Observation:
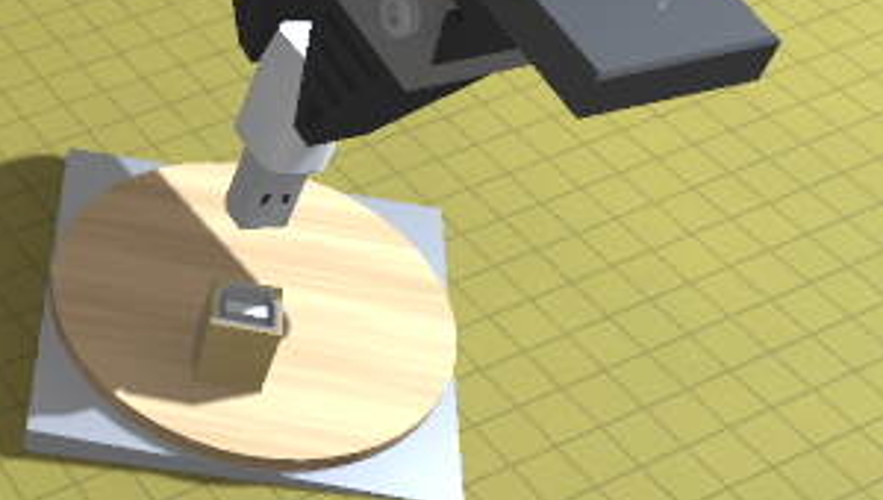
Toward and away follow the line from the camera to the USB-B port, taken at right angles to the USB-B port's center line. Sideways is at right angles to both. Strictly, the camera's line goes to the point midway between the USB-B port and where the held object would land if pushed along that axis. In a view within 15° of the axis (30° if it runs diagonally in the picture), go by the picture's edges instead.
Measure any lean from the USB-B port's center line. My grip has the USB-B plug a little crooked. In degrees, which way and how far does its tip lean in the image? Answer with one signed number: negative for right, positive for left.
3.2°

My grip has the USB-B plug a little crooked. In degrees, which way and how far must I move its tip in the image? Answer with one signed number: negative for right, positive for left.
-3.2°

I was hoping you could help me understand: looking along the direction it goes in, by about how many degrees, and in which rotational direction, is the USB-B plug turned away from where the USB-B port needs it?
27.4° counterclockwise

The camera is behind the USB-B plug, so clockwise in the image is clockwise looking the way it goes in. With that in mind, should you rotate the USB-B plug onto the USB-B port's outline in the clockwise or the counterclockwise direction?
Rotate it in the clockwise direction.

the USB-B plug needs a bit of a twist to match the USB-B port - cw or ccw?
cw

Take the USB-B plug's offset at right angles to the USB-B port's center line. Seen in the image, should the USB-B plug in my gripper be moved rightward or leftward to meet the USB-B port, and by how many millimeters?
Rightward, 4 mm

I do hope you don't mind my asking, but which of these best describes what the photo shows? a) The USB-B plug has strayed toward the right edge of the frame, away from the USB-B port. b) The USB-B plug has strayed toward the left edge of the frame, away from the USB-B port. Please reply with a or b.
b

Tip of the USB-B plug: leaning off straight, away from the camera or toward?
Toward

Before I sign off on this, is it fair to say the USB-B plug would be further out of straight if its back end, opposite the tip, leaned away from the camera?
Yes

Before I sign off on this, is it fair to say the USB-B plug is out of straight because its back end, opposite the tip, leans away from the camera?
Yes
